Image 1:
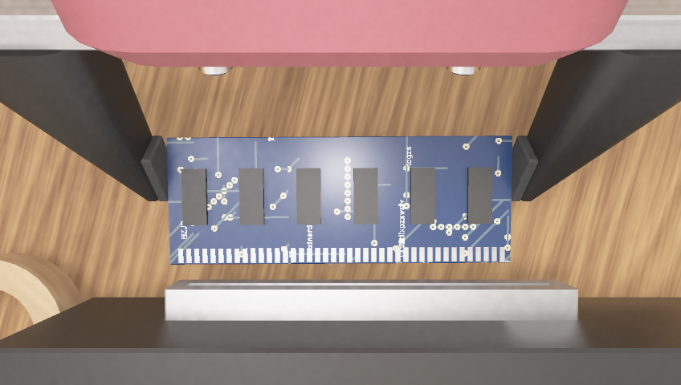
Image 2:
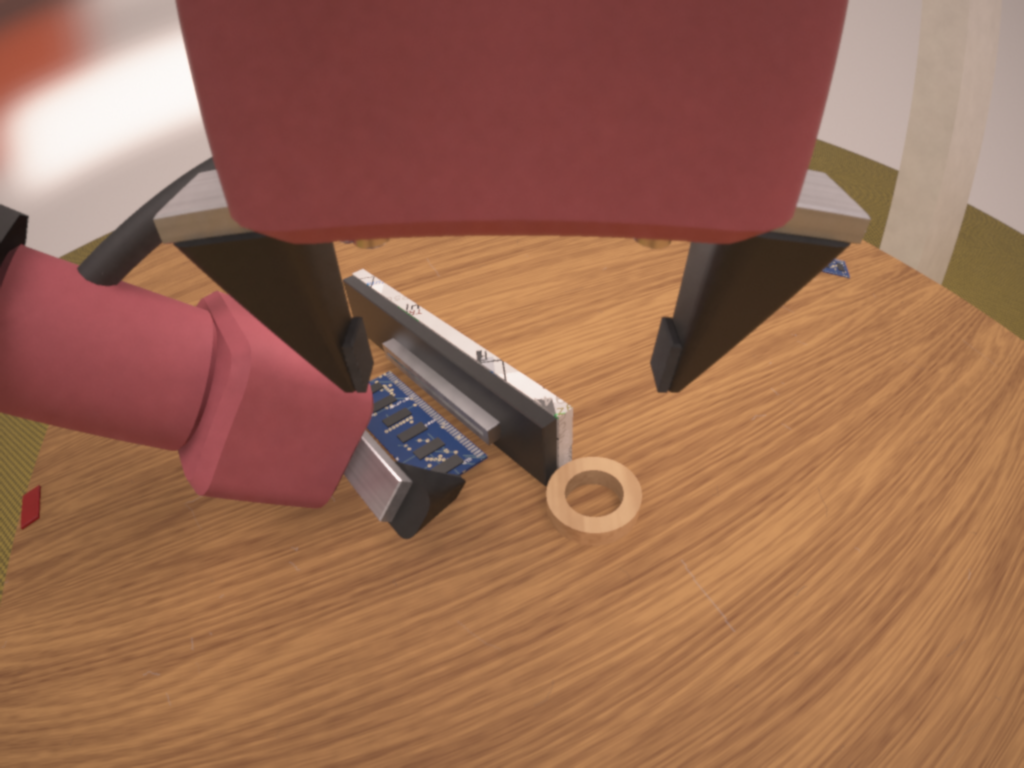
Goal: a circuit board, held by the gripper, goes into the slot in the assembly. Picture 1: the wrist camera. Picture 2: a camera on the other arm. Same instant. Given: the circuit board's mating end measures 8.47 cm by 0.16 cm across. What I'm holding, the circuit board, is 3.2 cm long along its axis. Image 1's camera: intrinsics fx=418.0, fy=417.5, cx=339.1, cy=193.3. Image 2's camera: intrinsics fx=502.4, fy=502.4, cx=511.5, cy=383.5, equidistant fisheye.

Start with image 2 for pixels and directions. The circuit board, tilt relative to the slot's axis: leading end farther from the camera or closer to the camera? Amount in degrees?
farther, 2°

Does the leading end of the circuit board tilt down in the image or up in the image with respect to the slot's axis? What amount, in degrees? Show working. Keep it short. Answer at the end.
Leading end at [433, 409]
30 mm back along its center line: [381, 439]
If it were straight, that would be at [381, 440]
The difference has a component of 1.5 px up in the image
At about 2.14 px/mm, that's 1.5 / 2.14 = 0.7 mm
Its tail end leans asin(0.7 / 30) = 1° that way, so its leading end points down in the image
Answer: down, 1°

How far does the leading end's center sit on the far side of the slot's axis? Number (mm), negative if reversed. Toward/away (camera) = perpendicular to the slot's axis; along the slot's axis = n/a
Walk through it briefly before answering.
Image 2: leading end at [433, 409], slot at [429, 389]
Image 1: leading end at [340, 263], slot at [369, 284]
Let g be the gap along the axis, d the offset away from image 2's camera, and s the offset downward in image 2
s ≈ 9.7 mm
In image 2 it looks 3.3 mm out along the axis: 0.94 g + 0.33 d - 0.01 s = 3.3
In image 1 it looks -7.4 mm across the axis (right is positive): 0.68 d - 0.74 s = -7.4
Solving: g = 3.7 mm, d = -0.3 mm
Answer: -0.3
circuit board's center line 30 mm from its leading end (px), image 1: [339, 143]
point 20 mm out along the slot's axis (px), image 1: [369, 199]
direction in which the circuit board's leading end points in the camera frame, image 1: [0.01, 1.00, 0.06]
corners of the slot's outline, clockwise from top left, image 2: [388, 352], [480, 430], [481, 434], [388, 355]
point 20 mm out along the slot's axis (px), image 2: [395, 408]
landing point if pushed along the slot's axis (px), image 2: [439, 406]
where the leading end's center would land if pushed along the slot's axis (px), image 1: [340, 277]
